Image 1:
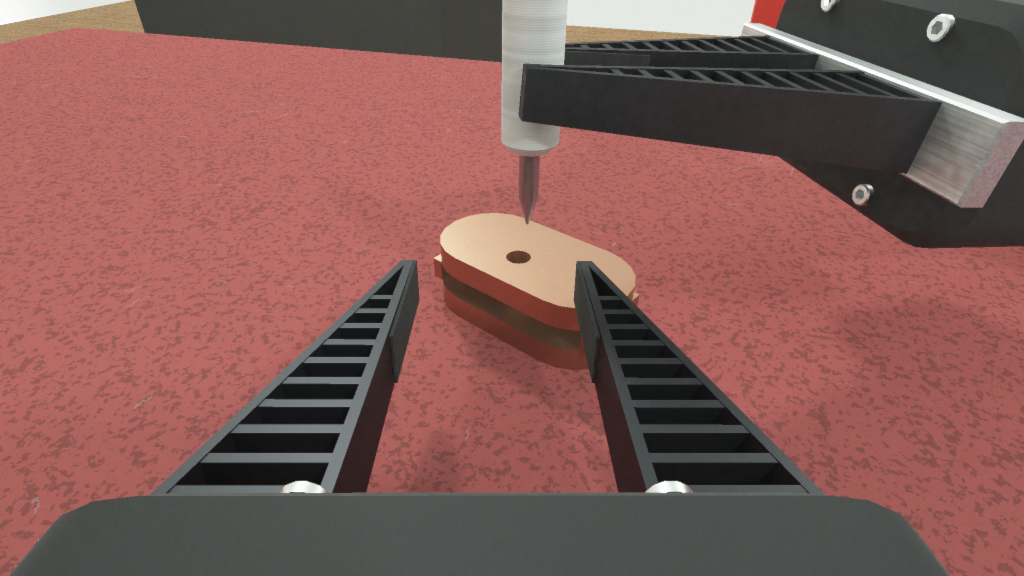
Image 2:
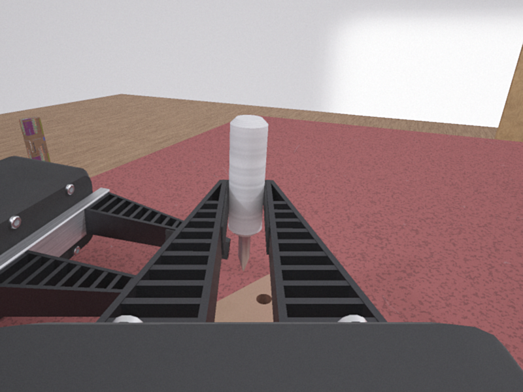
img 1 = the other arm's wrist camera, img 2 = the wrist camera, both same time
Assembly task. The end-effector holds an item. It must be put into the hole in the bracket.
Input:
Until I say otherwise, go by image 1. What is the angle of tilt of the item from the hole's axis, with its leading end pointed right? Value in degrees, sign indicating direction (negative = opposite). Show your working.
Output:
Leading end at (527, 223)
30 mm back along its center line: (531, 95)
If it were straight, that would be at (531, 97)
The difference has a component of 0.1 px left
At about 4.74 px/mm, that's 0.1 / 4.74 = 0.0 mm
Its top leans asin(0.0 / 30) = 0° that way
So: 0
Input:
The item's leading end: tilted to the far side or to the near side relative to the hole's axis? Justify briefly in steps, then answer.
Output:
If it were straight, the item would be seen about 62° from end-on
It's seen about 64° from end-on
Its top leans 64 - 62 = 2° to the far side, so its leading end points to the near side
So: Near side
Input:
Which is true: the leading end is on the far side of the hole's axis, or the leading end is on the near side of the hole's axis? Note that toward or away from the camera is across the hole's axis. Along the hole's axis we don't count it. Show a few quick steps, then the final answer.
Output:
Image 1: leading end at (527, 223), hole at (518, 257)
Image 2: leading end at (243, 270), hole at (263, 299)
Let g be the gap along the axis, d the offset away from image 1's camera, and s the offset to the right in image 1
s ≈ 2.0 mm
In image 1 it looks 8.0 mm out along the axis: 0.85 g + 0.52 d = 8.0
In image 2 it looks -8.6 mm across the axis (right is positive): 0.99 d - 0.16 s = -8.6
Solving: g = 14.5 mm, d = -8.4 mm
So: Near side
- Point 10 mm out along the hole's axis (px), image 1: (519, 223)
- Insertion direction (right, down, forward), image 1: [-0.02, 0.82, 0.57]
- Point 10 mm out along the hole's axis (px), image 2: (264, 279)
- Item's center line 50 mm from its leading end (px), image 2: (248, 151)
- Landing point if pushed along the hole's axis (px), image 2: (243, 299)
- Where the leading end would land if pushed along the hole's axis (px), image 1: (525, 274)
